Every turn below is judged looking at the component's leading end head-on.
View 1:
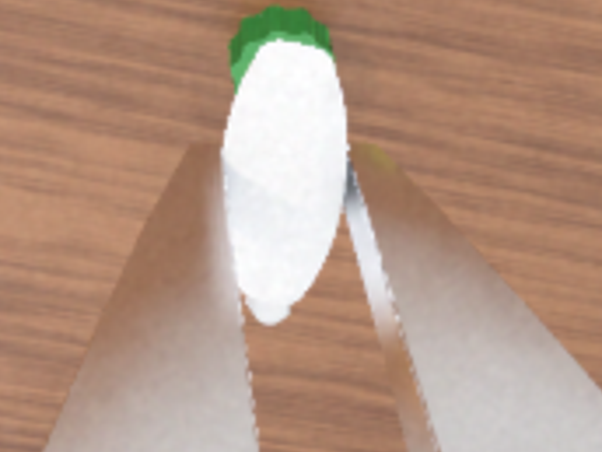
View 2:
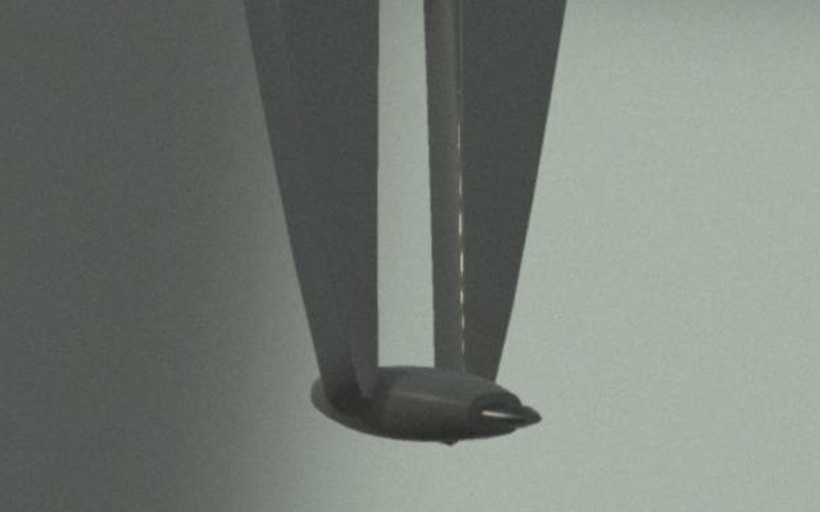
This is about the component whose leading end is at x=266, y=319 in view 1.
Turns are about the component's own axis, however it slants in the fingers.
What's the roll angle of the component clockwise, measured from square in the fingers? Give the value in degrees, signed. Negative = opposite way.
-17
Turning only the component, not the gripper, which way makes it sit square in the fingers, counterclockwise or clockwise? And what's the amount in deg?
clockwise, 17 degrees
